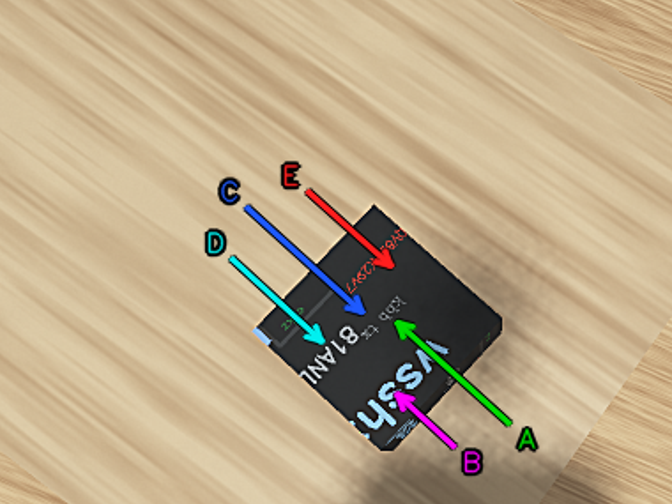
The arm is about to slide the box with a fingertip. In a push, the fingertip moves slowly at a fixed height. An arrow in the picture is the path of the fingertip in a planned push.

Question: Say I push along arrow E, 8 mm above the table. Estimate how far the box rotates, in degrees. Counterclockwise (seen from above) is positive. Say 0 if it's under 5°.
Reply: -29
